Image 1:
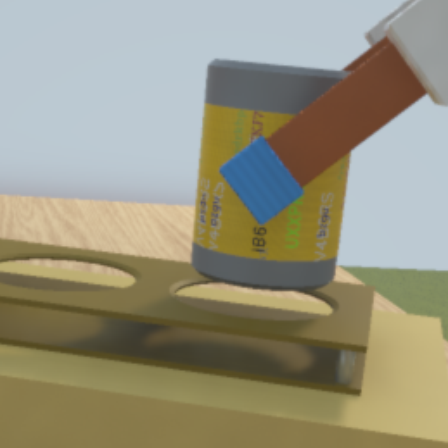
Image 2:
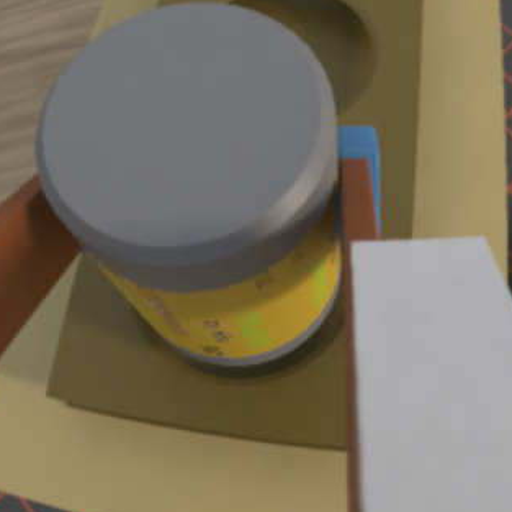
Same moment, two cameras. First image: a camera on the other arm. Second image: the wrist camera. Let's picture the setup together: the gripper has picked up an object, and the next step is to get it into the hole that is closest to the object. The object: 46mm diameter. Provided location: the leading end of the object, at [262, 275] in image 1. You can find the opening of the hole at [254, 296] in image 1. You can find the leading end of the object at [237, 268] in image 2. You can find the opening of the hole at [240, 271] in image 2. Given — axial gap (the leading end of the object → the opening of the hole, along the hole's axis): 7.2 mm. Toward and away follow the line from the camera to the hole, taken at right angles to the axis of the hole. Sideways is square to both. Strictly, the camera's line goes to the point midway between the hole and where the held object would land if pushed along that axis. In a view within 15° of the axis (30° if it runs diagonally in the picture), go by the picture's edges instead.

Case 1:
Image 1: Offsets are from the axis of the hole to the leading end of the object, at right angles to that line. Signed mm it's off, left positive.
-2 mm
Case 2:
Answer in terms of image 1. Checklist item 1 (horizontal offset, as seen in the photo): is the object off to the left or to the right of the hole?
Right
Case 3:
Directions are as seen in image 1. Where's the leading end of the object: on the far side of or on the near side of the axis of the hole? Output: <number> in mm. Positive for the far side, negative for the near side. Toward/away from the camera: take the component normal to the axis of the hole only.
0
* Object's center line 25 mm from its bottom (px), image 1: [270, 197]
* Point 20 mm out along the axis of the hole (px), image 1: [260, 235]
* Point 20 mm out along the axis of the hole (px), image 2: [227, 239]
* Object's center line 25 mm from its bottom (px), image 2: [219, 223]
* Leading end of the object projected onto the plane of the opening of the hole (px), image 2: [242, 278]
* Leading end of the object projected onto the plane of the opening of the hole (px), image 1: [259, 296]
